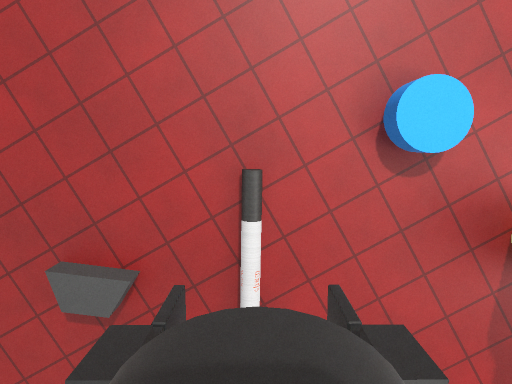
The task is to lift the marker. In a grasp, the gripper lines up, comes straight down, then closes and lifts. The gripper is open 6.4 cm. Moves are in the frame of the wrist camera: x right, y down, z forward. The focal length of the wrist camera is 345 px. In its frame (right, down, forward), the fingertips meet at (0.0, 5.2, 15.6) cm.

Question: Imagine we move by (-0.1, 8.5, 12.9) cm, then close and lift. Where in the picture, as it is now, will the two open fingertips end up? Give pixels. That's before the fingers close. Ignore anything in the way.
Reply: (216, 356) and (293, 356)

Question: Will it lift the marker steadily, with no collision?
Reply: No
